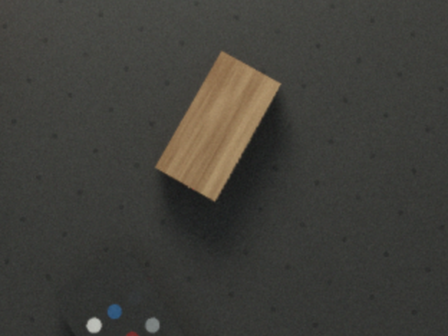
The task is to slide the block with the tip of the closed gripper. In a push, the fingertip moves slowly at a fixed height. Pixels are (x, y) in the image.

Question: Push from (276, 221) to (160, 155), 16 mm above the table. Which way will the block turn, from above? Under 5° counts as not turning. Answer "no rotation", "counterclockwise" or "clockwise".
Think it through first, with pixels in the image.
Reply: In the image, it goes mostly left.
The center of mass is at (218, 127).
The push's line passes below the center of mass.
Pushing left, below the center of mass, turns it clockwise.
Answer: clockwise
